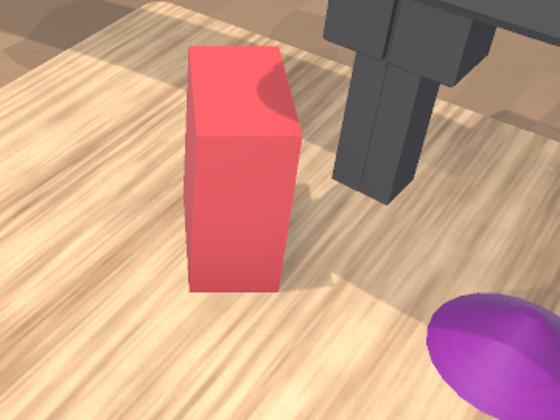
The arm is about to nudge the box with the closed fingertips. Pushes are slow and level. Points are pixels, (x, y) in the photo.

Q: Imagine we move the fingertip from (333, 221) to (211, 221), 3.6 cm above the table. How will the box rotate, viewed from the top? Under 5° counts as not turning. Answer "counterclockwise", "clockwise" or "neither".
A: clockwise
